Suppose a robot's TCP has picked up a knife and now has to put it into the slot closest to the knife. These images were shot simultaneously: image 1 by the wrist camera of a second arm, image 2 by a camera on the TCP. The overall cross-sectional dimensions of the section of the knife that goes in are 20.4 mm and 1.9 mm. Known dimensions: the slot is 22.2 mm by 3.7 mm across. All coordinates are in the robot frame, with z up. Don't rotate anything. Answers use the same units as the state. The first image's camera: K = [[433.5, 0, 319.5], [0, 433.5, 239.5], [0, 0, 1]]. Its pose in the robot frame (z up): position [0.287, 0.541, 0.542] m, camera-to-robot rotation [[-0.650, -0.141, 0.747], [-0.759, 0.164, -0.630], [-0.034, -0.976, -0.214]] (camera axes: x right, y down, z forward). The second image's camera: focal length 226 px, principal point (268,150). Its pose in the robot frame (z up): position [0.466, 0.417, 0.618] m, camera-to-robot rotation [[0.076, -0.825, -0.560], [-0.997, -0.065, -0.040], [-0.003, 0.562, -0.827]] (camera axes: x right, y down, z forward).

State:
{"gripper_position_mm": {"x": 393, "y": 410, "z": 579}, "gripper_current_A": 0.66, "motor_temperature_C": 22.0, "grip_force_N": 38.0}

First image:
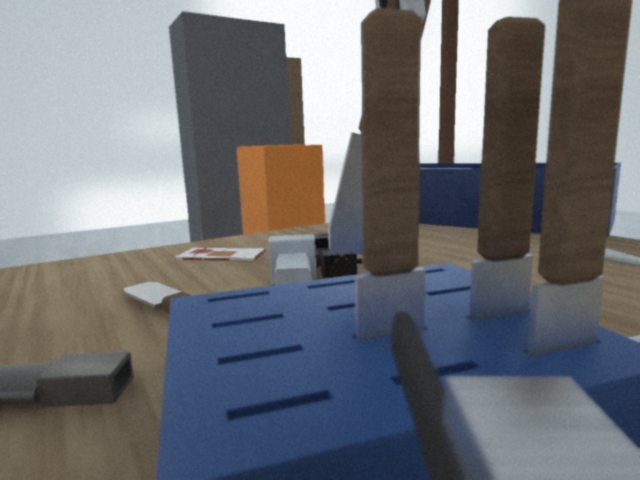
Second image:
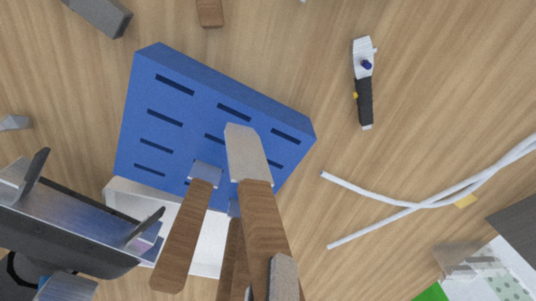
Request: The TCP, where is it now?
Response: {"x": 393, "y": 410, "z": 579}
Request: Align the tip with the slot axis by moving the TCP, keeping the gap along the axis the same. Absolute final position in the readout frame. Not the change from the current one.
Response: {"x": 395, "y": 415, "z": 579}
